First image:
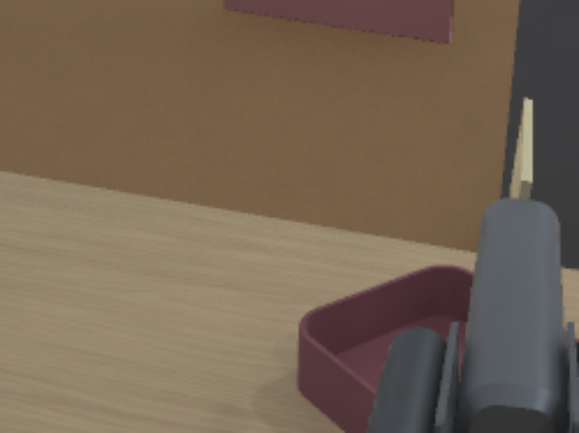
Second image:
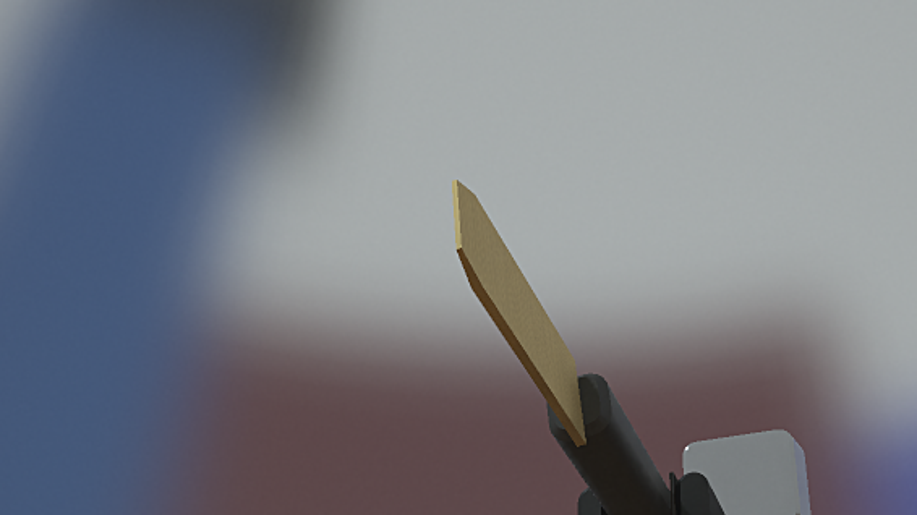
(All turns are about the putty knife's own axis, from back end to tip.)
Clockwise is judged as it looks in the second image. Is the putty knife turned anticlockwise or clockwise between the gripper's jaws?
anticlockwise
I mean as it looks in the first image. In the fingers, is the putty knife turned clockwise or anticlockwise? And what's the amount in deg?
clockwise, 8 degrees
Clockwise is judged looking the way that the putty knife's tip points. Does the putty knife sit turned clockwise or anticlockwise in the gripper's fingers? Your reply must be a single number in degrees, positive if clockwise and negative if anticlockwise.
+8
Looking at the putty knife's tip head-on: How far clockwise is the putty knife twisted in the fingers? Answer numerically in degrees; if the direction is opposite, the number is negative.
-8
